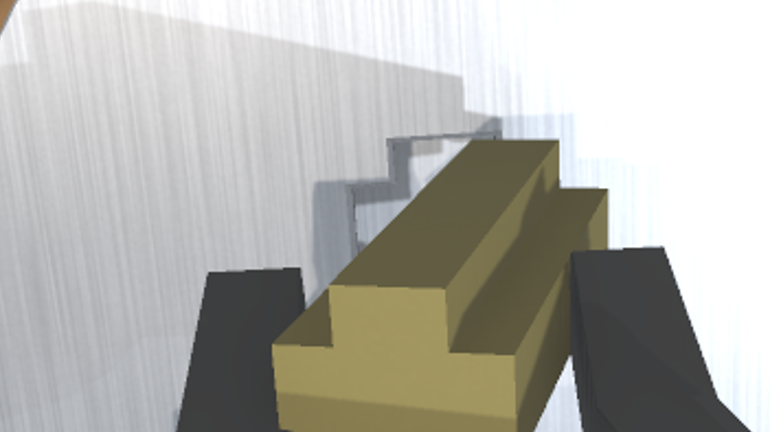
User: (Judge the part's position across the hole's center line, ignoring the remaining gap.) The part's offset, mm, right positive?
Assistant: 9.0 mm

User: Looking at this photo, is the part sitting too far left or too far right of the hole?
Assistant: It's sitting too far right.

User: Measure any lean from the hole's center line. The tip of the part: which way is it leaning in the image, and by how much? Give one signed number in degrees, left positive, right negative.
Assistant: -16.2°

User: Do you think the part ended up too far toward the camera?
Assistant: Yes

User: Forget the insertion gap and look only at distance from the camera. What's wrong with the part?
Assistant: Too close to the camera.

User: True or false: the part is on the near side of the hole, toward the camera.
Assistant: True
